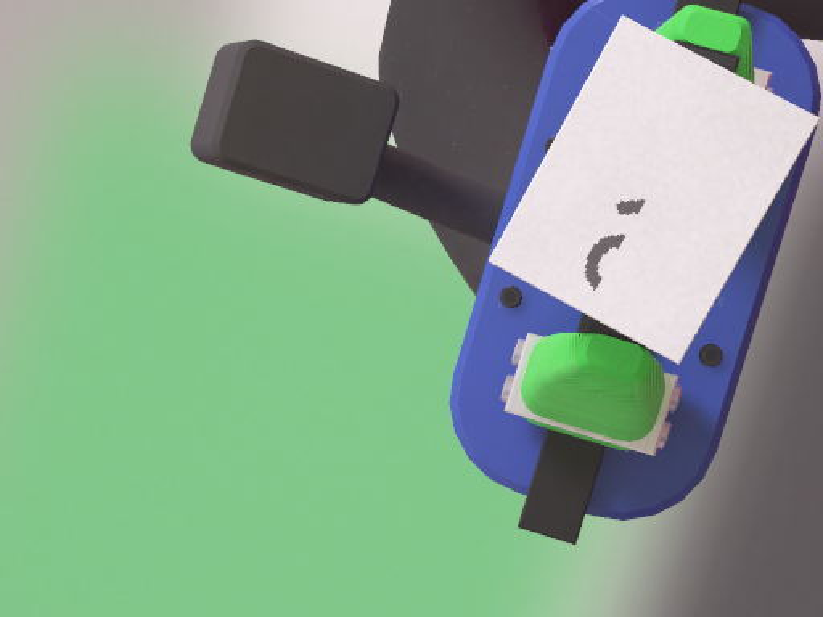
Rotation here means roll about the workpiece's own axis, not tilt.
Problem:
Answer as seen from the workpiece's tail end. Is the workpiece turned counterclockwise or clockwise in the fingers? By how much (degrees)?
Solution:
12° counterclockwise
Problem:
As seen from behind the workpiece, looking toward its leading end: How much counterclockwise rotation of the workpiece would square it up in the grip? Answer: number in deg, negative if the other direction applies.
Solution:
-12
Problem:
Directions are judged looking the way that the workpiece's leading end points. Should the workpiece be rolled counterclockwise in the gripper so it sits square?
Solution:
No
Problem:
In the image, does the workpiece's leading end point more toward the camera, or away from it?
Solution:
Toward
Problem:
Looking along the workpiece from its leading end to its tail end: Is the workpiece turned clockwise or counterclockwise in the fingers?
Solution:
Clockwise
